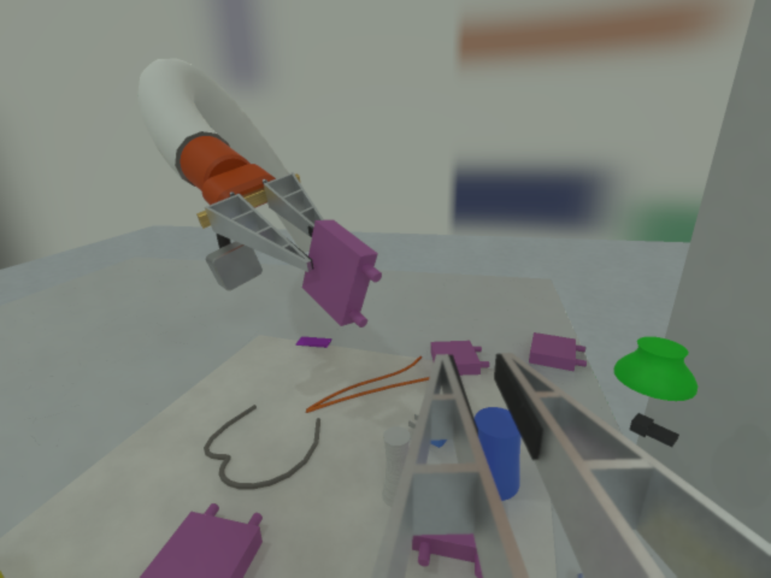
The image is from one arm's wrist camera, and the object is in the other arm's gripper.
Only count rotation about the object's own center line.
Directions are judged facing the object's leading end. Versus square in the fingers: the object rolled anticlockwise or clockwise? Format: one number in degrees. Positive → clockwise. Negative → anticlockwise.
21
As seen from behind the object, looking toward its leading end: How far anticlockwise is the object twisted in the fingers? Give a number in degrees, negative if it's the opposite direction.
21
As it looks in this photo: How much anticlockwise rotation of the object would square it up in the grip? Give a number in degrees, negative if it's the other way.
21
